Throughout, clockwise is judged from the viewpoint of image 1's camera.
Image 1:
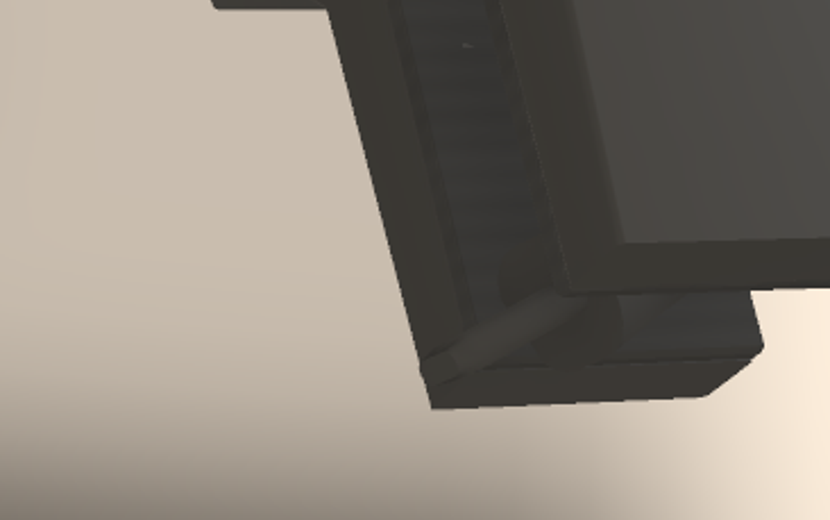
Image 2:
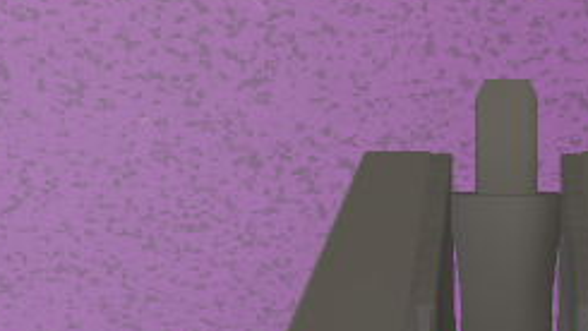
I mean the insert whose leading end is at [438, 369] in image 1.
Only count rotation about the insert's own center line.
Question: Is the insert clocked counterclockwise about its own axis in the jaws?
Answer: no
